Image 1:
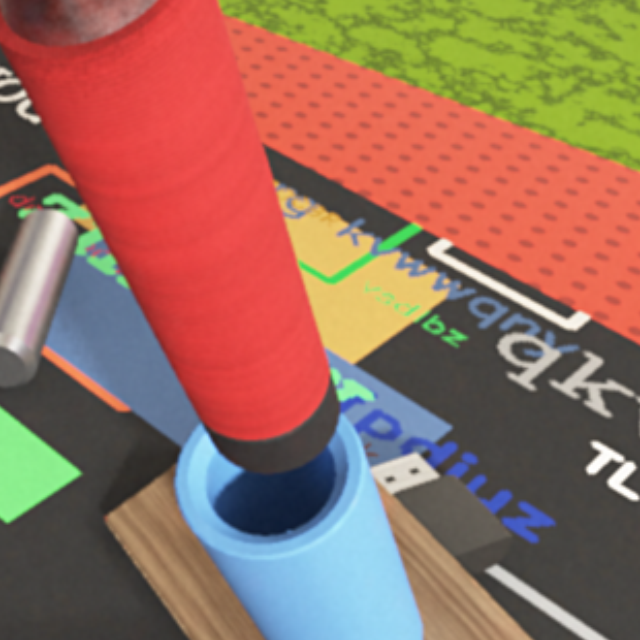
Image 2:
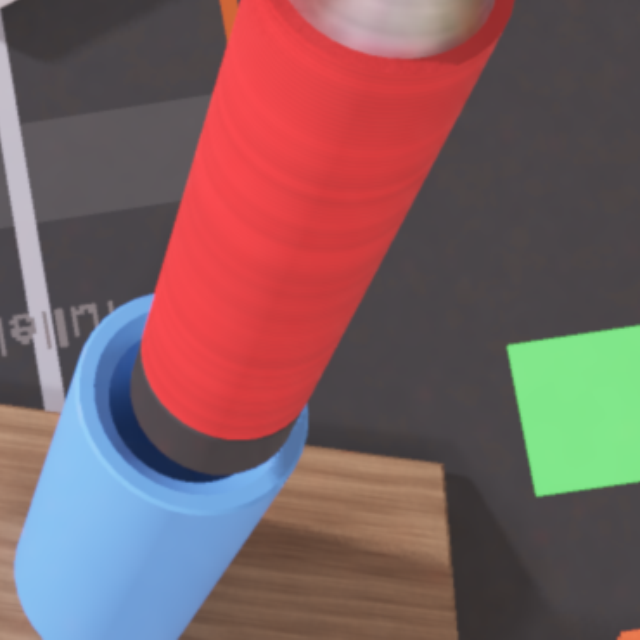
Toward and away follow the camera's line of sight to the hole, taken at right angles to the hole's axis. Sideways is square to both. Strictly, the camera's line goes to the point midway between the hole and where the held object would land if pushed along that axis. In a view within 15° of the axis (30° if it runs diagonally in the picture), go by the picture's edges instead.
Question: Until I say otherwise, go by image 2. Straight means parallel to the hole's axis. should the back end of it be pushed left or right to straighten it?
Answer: right

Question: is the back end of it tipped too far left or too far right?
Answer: left

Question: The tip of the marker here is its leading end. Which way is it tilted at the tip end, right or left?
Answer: right

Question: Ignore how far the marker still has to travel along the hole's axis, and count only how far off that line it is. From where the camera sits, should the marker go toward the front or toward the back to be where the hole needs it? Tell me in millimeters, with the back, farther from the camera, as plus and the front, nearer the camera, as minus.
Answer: +3.4 mm

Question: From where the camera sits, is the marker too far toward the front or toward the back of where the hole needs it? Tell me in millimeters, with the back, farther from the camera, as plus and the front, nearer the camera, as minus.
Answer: -3.4 mm

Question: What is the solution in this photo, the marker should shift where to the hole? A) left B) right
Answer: A
